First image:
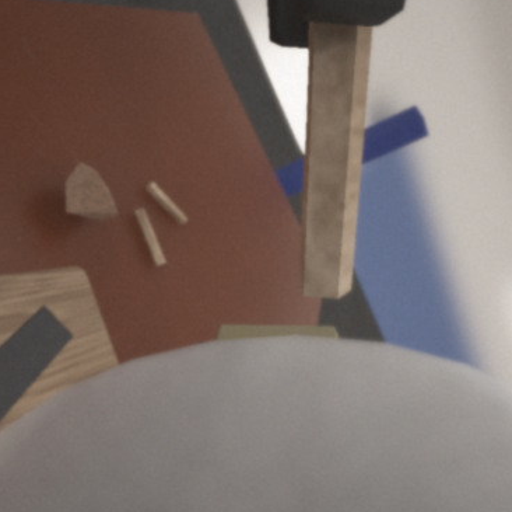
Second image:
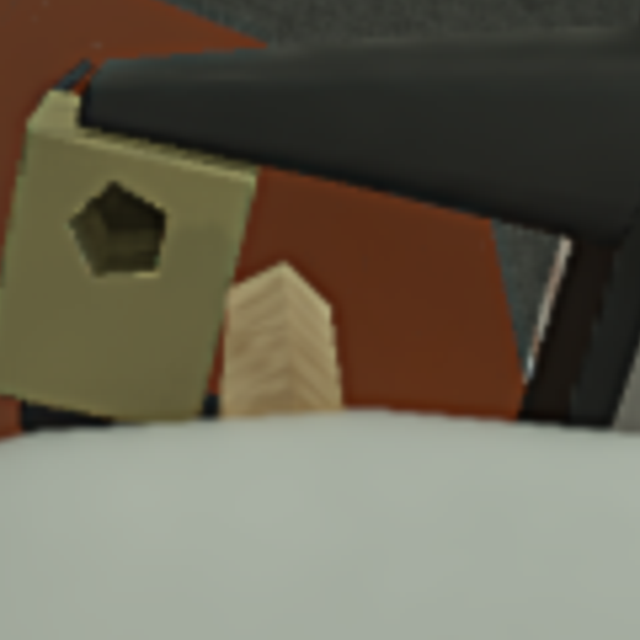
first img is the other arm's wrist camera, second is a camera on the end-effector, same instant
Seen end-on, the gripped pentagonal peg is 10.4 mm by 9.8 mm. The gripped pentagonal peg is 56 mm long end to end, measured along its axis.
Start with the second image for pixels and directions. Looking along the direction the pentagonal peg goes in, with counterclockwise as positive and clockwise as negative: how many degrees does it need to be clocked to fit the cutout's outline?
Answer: 14.5°

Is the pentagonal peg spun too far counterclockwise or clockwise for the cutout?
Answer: Clockwise

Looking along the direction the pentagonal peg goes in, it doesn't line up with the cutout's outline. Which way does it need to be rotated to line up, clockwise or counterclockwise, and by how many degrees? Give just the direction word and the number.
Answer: counterclockwise 14.5

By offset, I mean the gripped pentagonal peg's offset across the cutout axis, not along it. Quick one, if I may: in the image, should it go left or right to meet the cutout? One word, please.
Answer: left

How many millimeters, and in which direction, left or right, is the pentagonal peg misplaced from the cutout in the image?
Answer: 17.7 mm, right

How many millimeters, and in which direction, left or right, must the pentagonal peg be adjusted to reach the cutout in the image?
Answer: 17.7 mm, left
